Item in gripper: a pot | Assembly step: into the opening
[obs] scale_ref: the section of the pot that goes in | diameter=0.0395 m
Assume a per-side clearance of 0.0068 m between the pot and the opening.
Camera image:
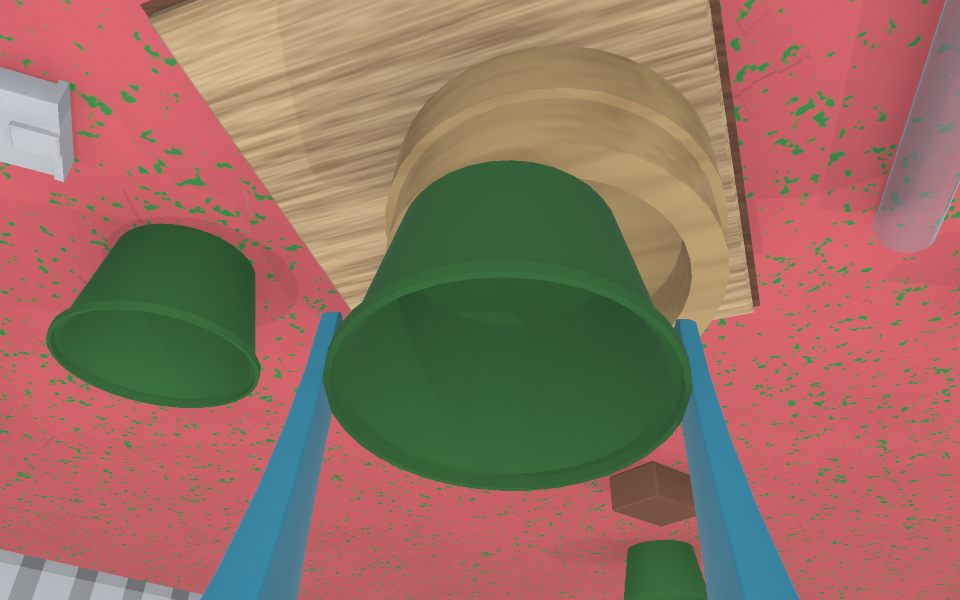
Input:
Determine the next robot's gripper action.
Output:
Move the pot 8 mm to the right and 13 mm away from the viewer. Then slide it straight in.
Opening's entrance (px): (552, 288)
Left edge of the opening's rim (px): (418, 283)
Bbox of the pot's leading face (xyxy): [398, 160, 619, 324]
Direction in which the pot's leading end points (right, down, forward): [0.04, -0.73, 0.69]
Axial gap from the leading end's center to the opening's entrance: 5 mm
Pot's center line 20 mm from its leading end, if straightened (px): (502, 335)
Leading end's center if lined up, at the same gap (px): (552, 305)
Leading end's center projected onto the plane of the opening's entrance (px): (509, 234)
